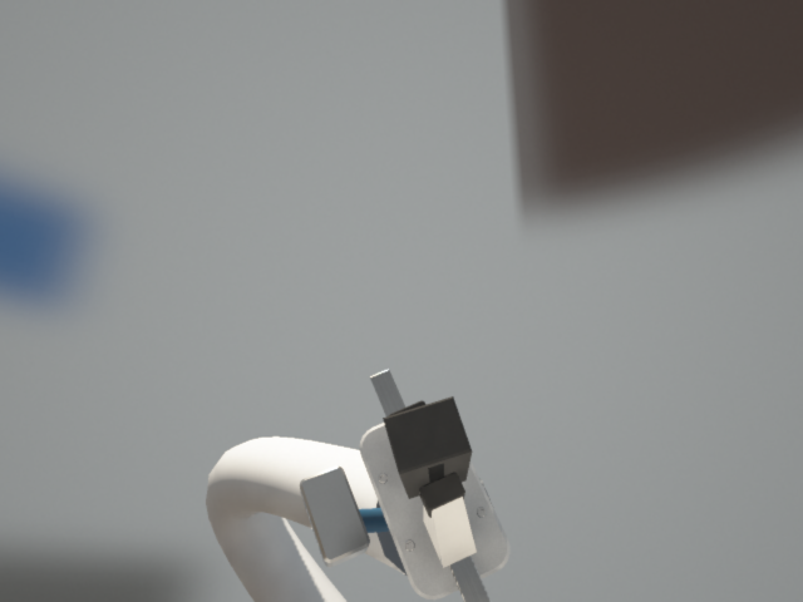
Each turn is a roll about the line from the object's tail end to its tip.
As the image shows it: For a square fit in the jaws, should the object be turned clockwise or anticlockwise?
Anticlockwise
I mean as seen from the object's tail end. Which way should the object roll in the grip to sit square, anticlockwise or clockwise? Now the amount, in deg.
Clockwise, 6 degrees
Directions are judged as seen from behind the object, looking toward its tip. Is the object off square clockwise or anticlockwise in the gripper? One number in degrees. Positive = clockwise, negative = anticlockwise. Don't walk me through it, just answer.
-6
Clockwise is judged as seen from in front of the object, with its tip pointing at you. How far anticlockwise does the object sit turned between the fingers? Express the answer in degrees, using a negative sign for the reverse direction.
-6
